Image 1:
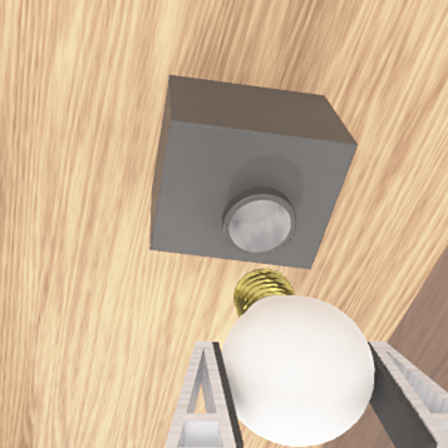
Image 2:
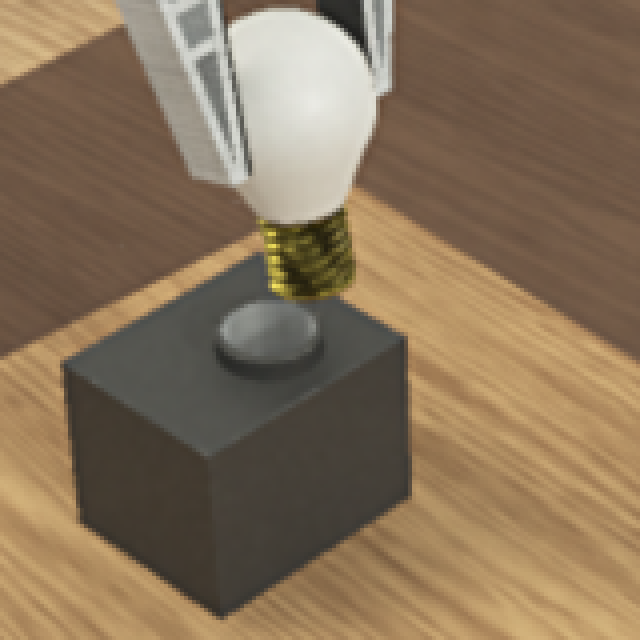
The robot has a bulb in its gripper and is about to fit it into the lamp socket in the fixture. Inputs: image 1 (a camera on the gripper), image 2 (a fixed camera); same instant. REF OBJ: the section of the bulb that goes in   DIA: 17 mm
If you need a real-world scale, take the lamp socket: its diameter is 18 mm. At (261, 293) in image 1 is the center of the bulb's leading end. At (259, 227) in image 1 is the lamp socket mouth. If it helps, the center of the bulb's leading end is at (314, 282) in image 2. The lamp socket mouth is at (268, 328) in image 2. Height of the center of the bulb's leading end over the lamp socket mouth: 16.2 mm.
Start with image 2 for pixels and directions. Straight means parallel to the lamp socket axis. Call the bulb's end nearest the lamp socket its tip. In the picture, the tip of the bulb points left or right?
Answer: right

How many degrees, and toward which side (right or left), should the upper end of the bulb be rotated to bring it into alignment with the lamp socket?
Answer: 6° to the right

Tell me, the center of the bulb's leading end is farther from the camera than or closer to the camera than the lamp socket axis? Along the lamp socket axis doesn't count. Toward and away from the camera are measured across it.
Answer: Closer

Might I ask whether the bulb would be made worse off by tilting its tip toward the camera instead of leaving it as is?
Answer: Yes

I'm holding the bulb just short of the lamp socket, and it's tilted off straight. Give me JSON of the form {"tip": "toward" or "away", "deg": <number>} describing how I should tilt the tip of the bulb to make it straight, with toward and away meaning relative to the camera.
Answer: {"tip": "away", "deg": 8}
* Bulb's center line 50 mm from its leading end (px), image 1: (309, 404)
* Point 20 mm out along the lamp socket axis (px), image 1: (270, 265)
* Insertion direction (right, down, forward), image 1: [0.04, -0.60, 0.80]
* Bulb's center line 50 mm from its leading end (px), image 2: (272, 39)
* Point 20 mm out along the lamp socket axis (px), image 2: (263, 243)
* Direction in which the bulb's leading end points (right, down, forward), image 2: [0.13, 0.87, 0.48]
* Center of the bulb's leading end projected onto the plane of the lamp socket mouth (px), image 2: (317, 351)
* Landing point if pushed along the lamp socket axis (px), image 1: (254, 261)
